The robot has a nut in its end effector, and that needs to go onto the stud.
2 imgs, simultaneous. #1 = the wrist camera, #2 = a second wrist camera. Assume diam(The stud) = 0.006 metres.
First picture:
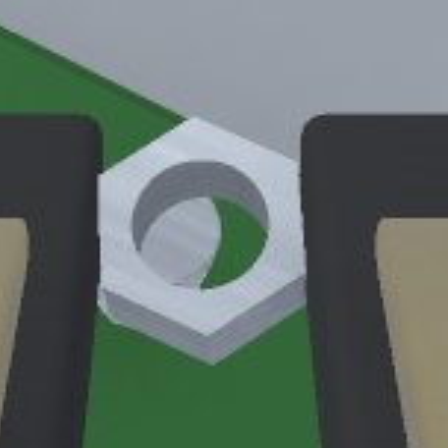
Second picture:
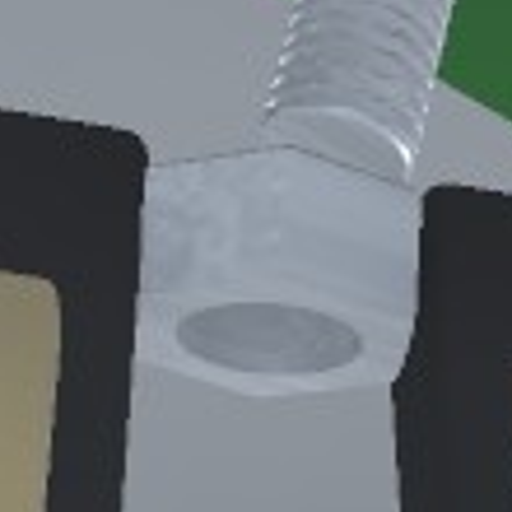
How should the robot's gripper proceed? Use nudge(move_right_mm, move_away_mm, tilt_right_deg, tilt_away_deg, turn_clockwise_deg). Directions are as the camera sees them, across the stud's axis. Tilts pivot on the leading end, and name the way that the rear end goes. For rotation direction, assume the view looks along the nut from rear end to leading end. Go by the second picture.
nudge(1.5, 2.7, -10, -6, 0)
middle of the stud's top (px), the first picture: (165, 227)
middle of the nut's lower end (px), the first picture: (205, 259)
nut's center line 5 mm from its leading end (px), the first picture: (200, 224)
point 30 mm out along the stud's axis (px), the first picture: (245, 41)
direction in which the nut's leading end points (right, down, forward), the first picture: [0.05, 0.35, 0.94]
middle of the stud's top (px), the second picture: (334, 155)
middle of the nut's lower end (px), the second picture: (278, 206)
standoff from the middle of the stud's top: 4.3 mm
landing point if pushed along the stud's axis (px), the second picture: (304, 107)
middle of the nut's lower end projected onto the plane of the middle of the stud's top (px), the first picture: (195, 278)
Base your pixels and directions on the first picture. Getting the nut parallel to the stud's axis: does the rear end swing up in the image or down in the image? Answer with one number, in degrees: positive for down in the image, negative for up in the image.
+6
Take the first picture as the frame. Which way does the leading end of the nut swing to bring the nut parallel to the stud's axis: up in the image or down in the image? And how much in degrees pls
up, 6°
